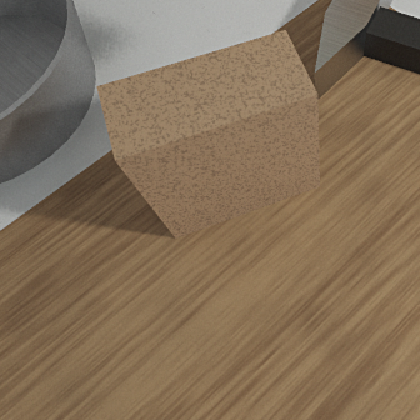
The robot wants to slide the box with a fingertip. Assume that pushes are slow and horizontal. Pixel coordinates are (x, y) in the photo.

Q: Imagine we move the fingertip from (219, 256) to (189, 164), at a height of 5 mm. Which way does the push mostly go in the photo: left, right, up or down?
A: up

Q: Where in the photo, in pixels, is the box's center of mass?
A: (225, 144)

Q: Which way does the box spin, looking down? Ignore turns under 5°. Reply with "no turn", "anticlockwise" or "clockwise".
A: clockwise
